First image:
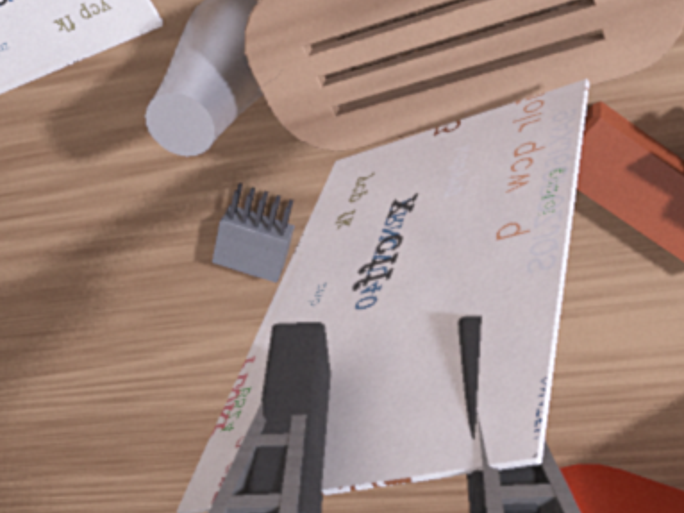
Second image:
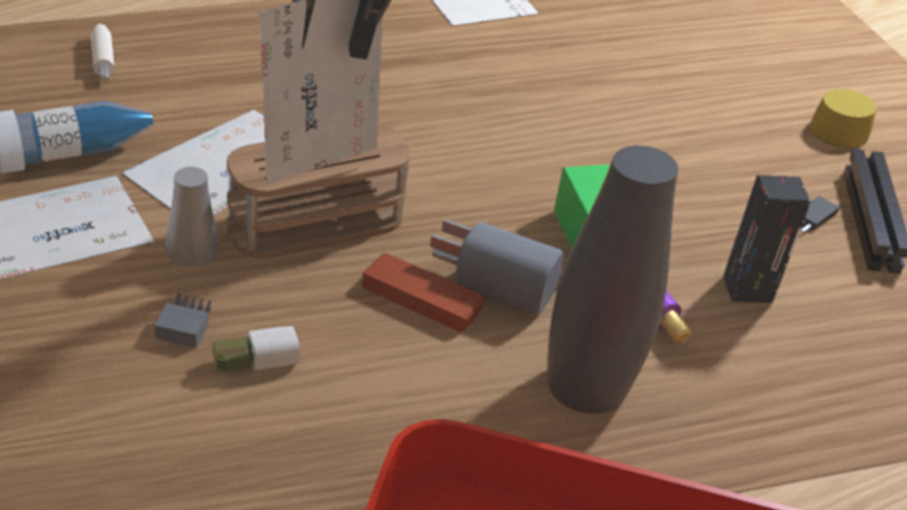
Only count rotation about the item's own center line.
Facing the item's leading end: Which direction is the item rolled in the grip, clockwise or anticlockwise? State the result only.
Clockwise
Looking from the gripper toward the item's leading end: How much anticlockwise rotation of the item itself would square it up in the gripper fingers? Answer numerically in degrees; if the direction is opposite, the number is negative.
-25.4
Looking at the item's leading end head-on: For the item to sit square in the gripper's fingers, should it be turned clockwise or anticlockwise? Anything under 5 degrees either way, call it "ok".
Anticlockwise
